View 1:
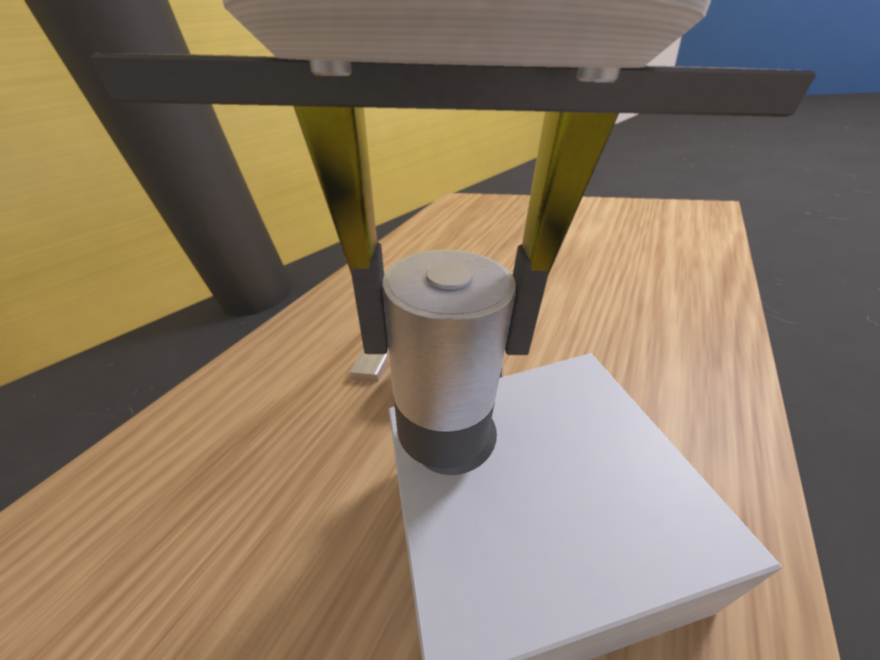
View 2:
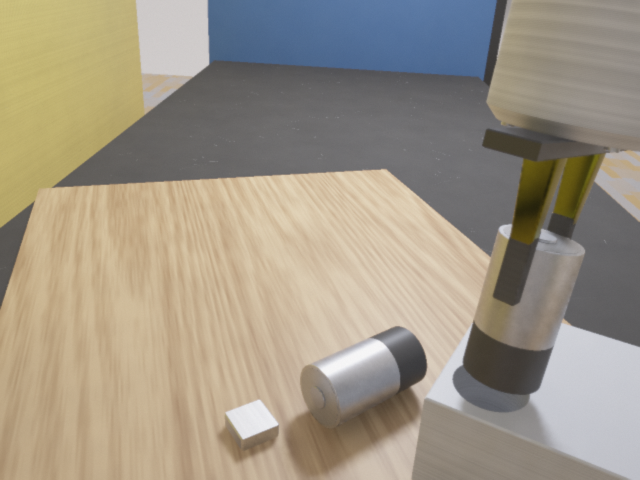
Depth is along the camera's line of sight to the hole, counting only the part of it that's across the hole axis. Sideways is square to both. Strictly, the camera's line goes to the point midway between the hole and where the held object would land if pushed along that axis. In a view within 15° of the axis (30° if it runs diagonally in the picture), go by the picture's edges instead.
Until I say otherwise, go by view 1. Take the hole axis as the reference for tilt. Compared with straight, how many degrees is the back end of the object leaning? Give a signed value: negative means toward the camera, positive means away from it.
-1.8°

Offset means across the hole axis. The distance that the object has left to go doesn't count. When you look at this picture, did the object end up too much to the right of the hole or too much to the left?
left

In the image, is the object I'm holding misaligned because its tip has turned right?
No

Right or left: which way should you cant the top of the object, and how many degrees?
Left, 9.0 degrees

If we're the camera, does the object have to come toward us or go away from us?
away from us
